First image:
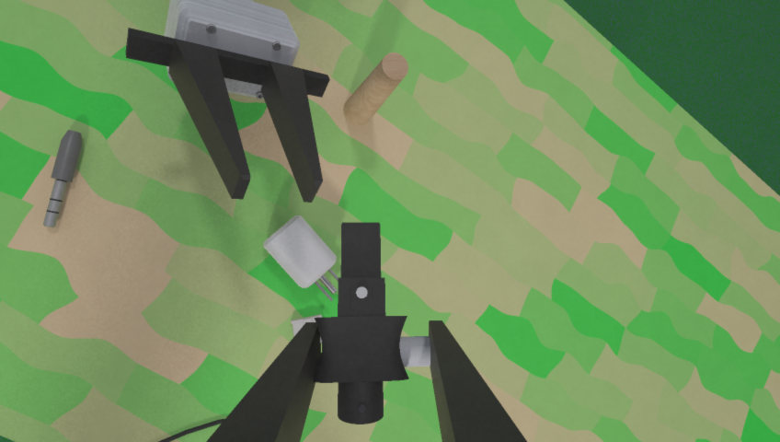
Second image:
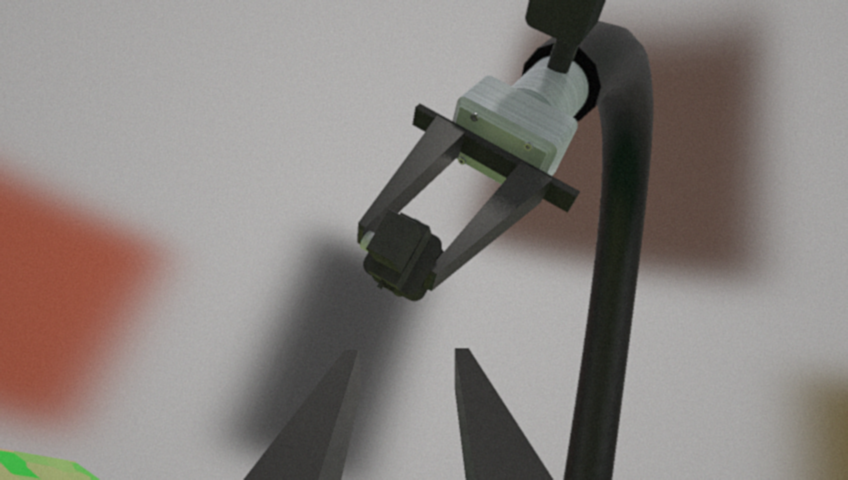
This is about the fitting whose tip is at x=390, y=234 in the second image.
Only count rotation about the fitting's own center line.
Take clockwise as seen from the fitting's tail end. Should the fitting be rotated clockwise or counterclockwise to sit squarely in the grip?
Counterclockwise
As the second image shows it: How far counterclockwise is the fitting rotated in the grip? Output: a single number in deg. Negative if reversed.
6
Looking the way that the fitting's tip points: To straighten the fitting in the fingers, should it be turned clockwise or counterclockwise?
Counterclockwise
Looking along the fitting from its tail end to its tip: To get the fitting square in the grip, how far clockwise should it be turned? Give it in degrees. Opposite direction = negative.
-6
